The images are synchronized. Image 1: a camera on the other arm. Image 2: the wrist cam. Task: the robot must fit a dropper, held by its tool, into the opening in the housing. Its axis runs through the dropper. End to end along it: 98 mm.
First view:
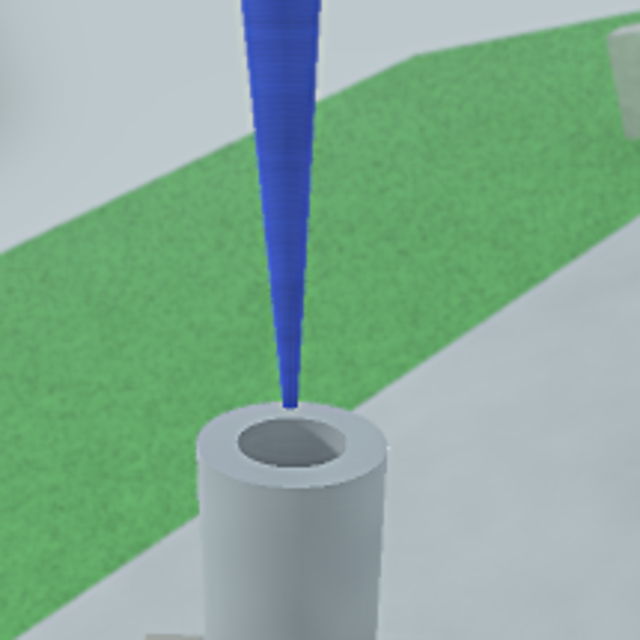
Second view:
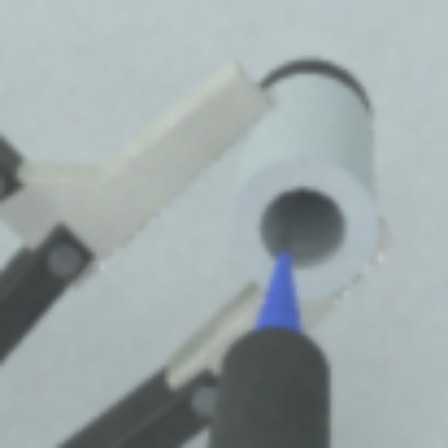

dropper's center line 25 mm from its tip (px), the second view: x=279, y=323
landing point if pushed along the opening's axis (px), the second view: x=285, y=242

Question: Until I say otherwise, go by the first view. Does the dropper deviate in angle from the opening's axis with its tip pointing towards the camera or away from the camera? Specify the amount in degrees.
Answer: 2° towards

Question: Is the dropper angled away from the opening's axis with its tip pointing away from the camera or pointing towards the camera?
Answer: towards
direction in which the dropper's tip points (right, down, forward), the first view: [-0.01, 0.86, 0.50]
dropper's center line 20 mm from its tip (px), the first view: x=285, y=199
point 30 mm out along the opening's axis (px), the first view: x=295, y=140
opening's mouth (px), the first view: x=292, y=441
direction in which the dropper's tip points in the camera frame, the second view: [-0.01, -0.32, 0.95]
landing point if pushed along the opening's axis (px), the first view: x=289, y=455
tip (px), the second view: x=284, y=257

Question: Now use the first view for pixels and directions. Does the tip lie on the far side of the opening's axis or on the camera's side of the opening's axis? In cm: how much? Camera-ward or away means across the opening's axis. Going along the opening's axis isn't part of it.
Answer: 0.30 cm to the camera's side
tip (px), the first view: x=290, y=406
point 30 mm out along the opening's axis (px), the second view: x=297, y=316

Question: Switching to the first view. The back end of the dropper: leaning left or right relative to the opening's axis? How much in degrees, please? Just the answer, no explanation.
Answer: 2° left

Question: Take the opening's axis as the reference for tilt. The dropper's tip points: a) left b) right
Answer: b
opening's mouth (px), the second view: x=303, y=229
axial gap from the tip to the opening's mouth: 0.54 cm
